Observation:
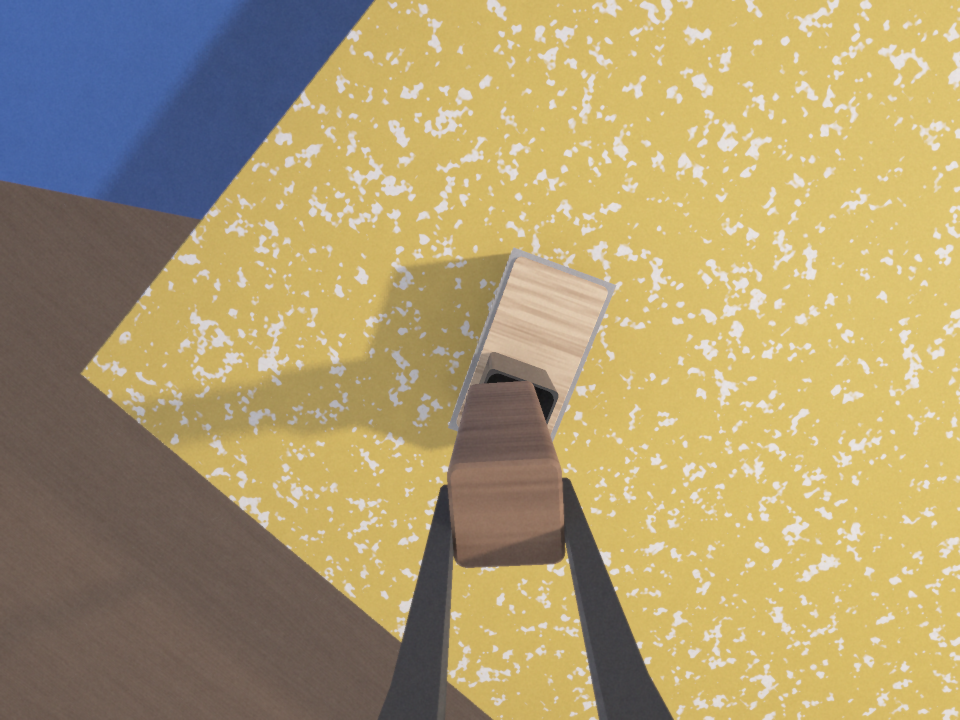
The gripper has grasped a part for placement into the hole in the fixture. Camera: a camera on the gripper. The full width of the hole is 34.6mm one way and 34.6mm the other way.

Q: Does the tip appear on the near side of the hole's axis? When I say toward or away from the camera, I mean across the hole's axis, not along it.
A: Yes

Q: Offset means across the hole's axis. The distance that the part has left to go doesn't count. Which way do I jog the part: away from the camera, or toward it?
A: away

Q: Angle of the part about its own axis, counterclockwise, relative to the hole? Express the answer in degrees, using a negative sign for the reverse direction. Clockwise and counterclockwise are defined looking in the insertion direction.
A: 24

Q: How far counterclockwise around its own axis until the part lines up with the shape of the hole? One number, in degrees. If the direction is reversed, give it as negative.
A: -24

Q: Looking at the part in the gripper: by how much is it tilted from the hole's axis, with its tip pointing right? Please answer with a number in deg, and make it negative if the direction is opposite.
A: 0

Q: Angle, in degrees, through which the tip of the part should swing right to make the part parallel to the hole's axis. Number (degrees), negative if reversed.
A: 0

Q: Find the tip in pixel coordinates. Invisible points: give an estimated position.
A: (502, 413)

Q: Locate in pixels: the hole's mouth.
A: (511, 414)

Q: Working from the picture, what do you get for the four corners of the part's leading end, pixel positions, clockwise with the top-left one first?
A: (470, 386), (531, 382), (534, 440), (474, 444)

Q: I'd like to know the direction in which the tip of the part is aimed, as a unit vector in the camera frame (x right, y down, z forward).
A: [0.03, -0.16, 0.99]

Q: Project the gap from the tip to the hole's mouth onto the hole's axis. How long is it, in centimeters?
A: 0.33 cm

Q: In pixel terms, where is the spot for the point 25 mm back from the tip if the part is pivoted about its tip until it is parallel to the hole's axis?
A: (503, 429)

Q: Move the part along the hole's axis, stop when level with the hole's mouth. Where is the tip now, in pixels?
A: (502, 411)
